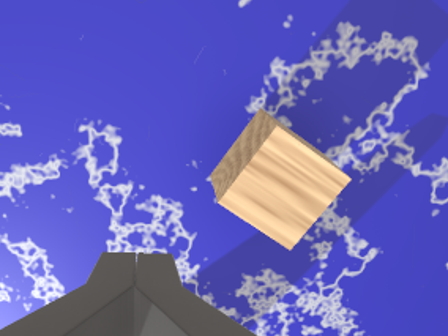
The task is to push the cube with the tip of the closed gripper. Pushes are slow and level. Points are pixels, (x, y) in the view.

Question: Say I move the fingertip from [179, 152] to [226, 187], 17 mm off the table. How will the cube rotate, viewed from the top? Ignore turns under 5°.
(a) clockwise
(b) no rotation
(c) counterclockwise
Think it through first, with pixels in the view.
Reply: In the view, it goes mostly right.
The center of mass is at [274, 177]. Projected to the push's height, it's at [272, 173].
The push's line passes below the center of mass.
Pushing right, below the center of mass, turns it counterclockwise.
Answer: c
